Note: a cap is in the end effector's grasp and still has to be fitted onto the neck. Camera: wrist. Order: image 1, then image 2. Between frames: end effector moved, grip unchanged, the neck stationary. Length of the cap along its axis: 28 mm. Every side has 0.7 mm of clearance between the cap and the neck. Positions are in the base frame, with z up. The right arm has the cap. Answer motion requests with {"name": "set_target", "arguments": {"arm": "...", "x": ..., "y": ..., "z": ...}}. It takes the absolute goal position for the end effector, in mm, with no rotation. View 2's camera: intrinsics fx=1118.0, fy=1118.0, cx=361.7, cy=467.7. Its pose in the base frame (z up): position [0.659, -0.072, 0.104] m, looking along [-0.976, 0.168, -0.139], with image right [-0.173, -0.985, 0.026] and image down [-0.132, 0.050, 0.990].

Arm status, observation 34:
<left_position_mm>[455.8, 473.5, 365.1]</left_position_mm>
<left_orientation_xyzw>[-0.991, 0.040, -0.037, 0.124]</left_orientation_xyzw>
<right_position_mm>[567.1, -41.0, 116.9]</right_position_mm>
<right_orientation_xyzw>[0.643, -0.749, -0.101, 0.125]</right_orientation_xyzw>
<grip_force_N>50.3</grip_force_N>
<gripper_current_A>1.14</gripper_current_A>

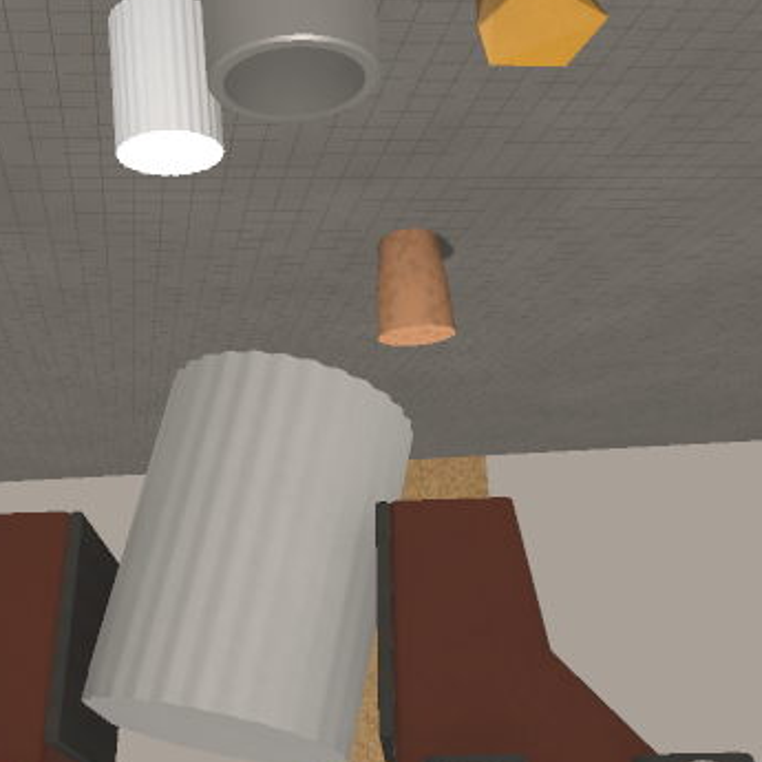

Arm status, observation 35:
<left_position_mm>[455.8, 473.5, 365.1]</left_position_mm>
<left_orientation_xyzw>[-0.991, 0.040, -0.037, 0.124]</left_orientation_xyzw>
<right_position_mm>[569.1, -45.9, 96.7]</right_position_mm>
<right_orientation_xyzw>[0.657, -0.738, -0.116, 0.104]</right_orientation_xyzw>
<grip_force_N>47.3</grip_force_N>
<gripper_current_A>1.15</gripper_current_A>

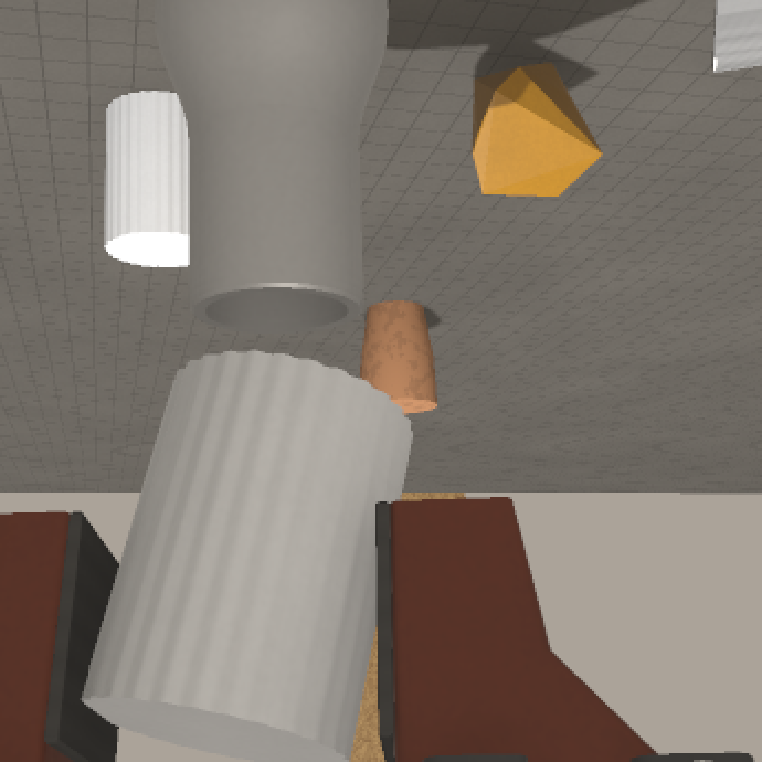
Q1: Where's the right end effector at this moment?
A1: [569.1, -45.9, 96.7]
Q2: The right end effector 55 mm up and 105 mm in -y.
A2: {"name": "set_target", "arguments": {"arm": "right", "x": 569.1, "y": -150.9, "z": 151.7}}
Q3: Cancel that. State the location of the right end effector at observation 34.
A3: [567.1, -41.0, 116.9]
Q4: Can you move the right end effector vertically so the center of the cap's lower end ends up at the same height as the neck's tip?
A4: {"name": "set_target", "arguments": {"arm": "right", "x": 569.1, "y": -45.9, "z": 86.9}}
